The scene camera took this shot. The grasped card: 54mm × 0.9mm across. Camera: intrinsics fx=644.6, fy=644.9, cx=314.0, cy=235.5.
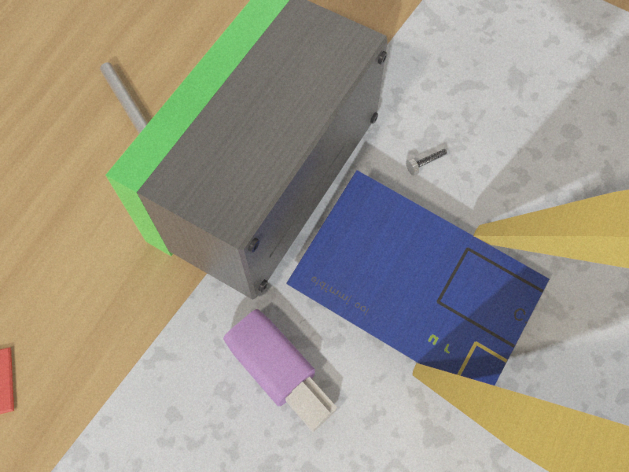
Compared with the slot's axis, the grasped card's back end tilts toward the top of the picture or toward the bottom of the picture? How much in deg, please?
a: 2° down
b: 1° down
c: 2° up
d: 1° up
a
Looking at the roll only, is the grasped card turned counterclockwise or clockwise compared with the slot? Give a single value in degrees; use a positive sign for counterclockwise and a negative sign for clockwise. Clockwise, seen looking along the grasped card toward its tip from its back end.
8
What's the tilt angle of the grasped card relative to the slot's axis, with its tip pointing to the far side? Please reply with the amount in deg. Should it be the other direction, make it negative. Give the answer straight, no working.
-5
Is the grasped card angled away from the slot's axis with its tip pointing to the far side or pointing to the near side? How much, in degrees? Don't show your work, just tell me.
near side, 5°
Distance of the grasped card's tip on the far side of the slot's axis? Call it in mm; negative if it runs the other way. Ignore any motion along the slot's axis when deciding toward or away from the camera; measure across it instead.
7
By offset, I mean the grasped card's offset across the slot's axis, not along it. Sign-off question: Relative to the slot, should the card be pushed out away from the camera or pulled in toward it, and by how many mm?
In toward the camera, 7 mm
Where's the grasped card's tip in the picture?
(322, 225)
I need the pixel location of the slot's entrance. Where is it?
(308, 199)
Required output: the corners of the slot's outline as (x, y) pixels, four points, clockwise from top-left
(343, 145), (343, 148), (270, 257), (269, 255)
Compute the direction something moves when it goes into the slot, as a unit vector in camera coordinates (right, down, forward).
[-0.86, -0.46, 0.21]
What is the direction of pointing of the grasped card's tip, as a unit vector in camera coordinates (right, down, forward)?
[-0.86, -0.50, 0.12]
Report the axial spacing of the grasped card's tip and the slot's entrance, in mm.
8 mm
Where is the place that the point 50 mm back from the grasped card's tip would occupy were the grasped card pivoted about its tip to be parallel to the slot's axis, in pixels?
(436, 286)
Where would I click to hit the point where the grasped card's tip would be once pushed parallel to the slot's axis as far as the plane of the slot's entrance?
(304, 216)
